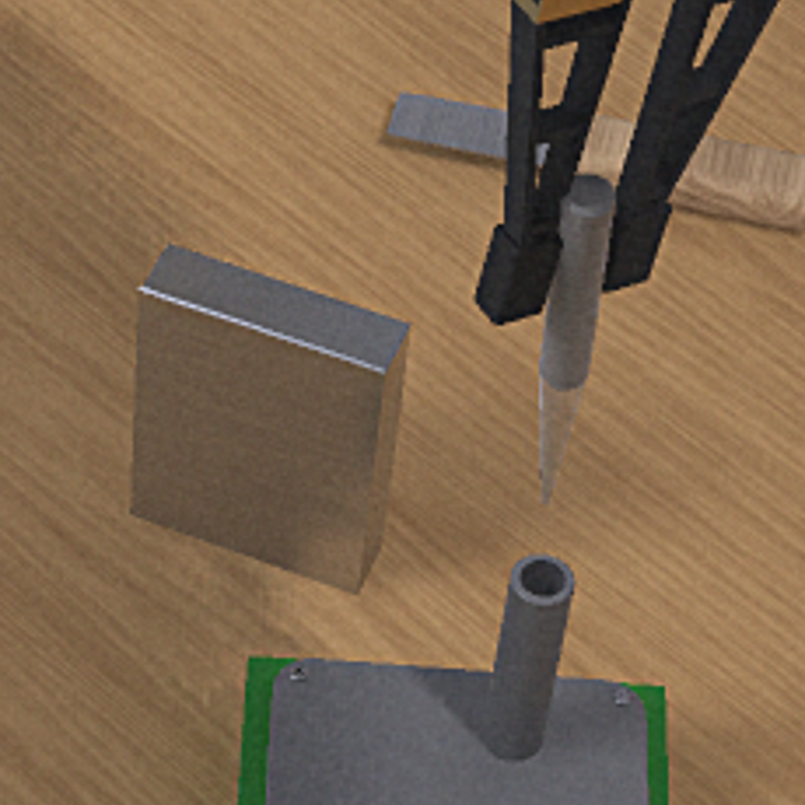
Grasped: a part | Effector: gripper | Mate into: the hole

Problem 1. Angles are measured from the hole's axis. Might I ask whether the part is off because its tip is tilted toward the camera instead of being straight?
No
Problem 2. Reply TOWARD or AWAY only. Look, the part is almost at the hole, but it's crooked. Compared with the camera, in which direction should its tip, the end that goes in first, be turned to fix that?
TOWARD
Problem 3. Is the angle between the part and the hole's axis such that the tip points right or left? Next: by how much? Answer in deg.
Right, 1 degree
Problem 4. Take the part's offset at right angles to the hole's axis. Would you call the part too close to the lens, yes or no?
Yes
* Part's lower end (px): (545, 501)
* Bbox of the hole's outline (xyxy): [519, 560, 566, 596]
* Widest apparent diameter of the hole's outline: 47 px
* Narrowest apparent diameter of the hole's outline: 36 px
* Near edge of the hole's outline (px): (539, 596)
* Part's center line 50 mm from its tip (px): (565, 357)
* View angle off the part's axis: 32 degrees
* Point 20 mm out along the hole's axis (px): (555, 516)
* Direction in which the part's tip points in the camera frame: [0.01, 0.51, 0.86]
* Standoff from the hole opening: 28.1 mm
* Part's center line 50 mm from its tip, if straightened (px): (578, 328)
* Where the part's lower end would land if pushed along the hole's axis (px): (528, 589)
